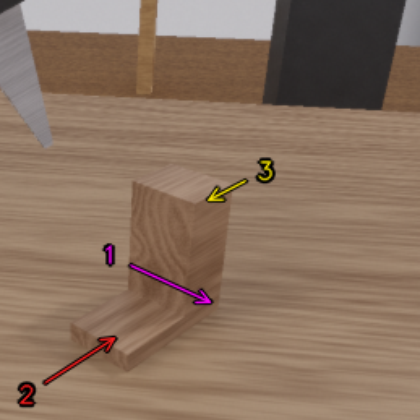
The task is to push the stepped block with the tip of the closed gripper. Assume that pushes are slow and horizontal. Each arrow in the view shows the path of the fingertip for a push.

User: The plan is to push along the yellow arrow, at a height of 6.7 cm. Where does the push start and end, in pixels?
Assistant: From (245, 180) to (209, 199)

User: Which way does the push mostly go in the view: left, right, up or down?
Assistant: left

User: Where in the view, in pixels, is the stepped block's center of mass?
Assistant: (169, 260)

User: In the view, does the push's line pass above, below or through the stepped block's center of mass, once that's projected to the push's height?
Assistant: Below it

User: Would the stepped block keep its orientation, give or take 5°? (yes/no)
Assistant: no
